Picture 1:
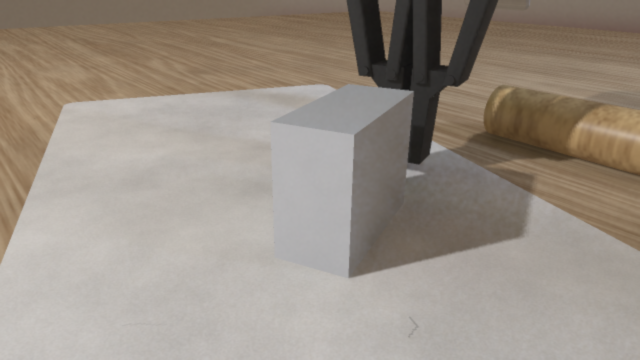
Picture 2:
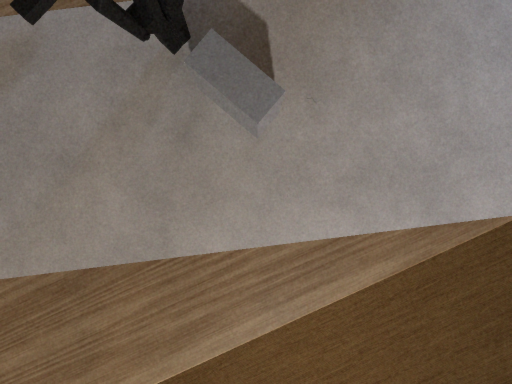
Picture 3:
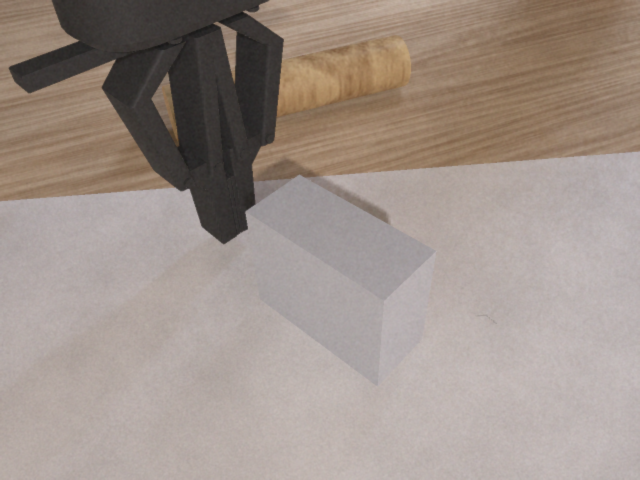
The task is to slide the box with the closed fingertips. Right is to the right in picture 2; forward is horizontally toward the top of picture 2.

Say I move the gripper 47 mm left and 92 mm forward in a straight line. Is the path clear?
No
